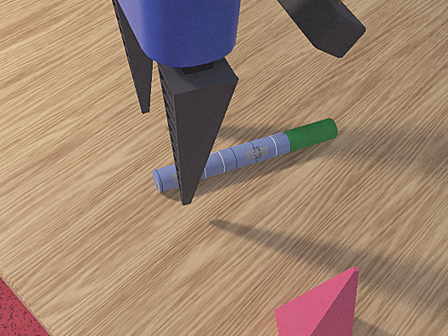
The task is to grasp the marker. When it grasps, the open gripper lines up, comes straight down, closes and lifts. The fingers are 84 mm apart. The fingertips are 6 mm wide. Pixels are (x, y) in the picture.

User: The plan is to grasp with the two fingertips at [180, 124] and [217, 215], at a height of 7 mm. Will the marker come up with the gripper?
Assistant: Yes.
